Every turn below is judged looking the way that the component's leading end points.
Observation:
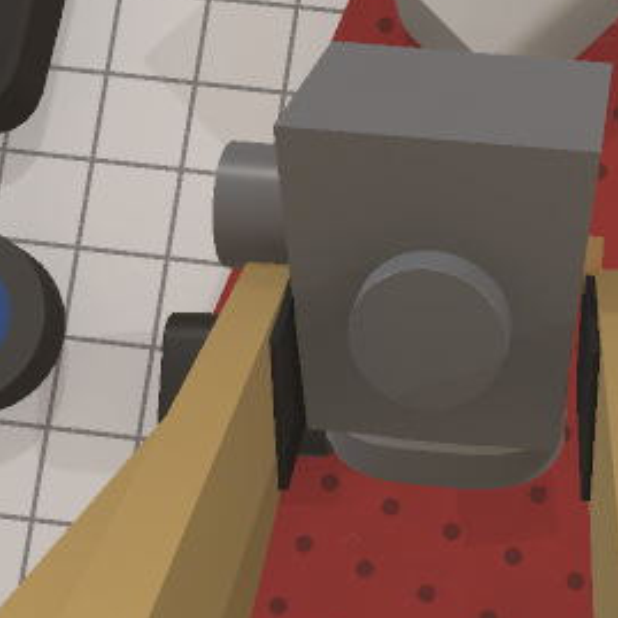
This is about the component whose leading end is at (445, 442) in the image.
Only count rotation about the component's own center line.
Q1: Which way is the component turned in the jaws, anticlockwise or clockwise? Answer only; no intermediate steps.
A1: clockwise
